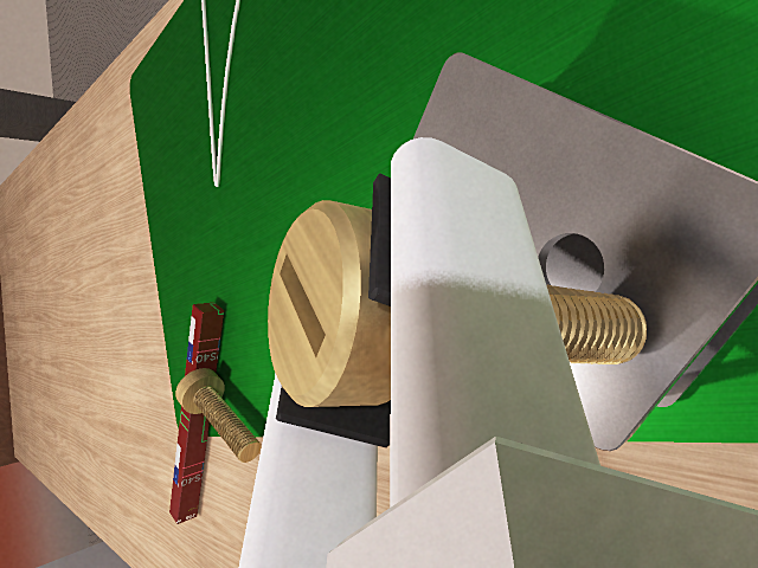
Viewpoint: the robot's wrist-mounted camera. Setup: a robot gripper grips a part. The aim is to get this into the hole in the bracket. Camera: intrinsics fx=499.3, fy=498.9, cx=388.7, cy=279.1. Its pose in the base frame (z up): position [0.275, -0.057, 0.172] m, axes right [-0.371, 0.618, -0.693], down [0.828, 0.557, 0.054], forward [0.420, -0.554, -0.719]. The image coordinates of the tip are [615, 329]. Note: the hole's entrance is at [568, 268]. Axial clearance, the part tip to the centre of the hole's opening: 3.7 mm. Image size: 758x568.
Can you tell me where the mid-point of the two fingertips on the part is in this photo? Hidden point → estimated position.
[384, 268]

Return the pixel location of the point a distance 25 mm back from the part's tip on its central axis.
[541, 323]

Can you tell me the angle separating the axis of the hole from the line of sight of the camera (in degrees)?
24

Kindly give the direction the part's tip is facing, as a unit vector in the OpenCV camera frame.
[0.84, 0.11, 0.53]

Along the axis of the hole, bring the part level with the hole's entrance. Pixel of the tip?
[621, 327]

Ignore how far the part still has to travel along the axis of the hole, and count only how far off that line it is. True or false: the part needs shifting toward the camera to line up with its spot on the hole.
False

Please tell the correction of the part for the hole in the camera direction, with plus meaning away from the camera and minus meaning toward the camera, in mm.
+9 mm

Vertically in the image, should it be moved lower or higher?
Higher

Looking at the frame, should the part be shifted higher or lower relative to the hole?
Higher

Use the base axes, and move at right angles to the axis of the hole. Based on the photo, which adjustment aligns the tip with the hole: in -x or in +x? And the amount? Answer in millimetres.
5 mm -x

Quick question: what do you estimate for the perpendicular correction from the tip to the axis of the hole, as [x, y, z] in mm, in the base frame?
[-4.9, -18.2, 0.0]

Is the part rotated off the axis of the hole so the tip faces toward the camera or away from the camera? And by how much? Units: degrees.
12° toward

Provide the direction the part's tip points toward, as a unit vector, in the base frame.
[0.00, 0.29, -0.96]

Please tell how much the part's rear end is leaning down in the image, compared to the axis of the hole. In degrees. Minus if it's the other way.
-12

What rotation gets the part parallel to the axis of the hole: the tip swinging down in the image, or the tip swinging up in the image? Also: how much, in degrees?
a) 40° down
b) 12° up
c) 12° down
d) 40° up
b

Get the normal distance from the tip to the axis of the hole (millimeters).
19
